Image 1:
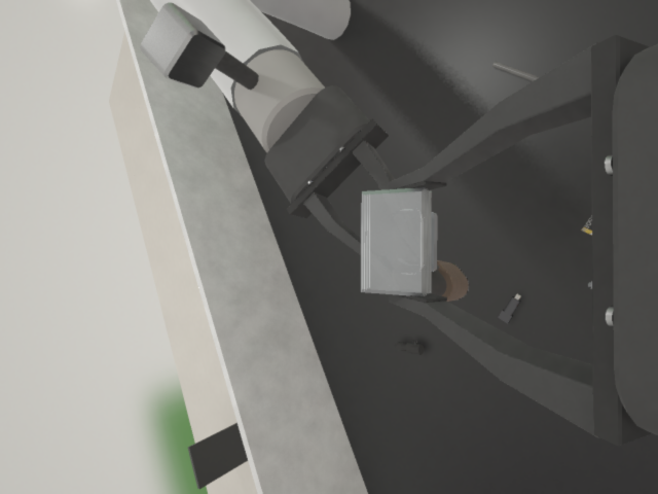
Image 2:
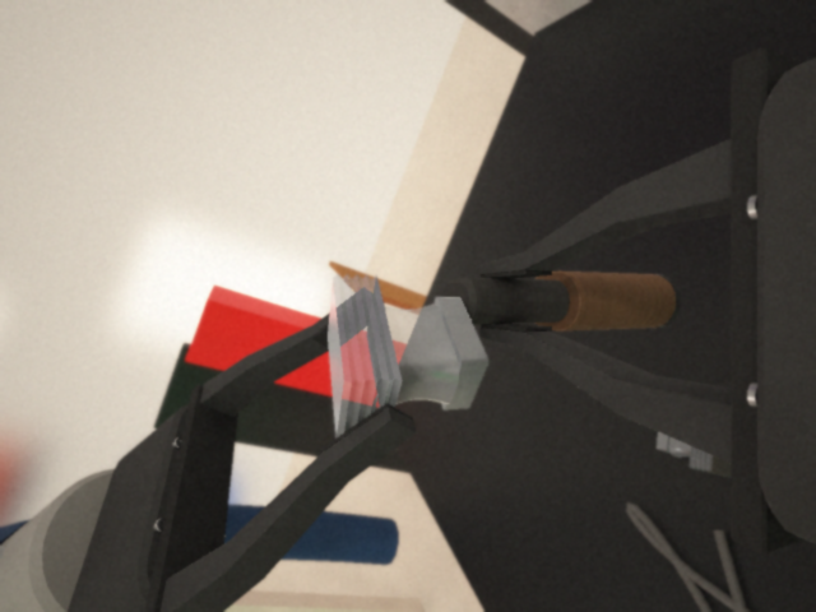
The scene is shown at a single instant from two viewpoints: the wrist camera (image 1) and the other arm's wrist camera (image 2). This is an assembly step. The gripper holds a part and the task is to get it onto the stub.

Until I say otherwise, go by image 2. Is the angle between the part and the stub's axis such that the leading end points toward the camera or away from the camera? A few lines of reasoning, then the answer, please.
If it were straight, the part would be seen about 60° from end-on
It's seen about 67° from end-on
Its rear end leans 67 - 60 = 7° away from the camera, so its leading end points toward the camera
Answer: toward
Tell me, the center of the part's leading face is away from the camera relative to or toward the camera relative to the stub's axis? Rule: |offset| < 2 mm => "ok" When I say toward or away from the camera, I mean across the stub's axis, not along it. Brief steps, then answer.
Image 2: leading end at (464, 351), stub at (455, 300)
Image 1: leading end at (414, 241), stub at (408, 280)
Let g be the gap along the axis, d the offset away from image 2's camera, and s the offset downward in image 2
s ≈ 19.1 mm
In image 2 it looks -3.4 mm out along the axis: 0.87 g + 0.48 d - 0.03 s = -3.4
In image 1 it looks -3.8 mm out along the axis: 0.32 g - 0.63 d - 0.71 s = -3.8
Solving: g = 4.1 mm, d = -13.4 mm
Answer: toward
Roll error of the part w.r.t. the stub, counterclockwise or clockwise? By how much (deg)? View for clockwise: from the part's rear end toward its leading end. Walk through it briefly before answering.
Across its leading end, its midline runs from (452, 320) to (479, 387)
Matched to the stub, that would run from (448, 346) to (484, 357)
So it's rolled about 39° clockwise
Answer: clockwise, 39°
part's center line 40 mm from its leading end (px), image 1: (395, 242)
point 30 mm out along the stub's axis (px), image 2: (383, 300)
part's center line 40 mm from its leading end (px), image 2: (354, 354)
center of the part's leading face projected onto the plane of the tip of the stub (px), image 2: (474, 350)
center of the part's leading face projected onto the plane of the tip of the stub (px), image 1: (417, 242)
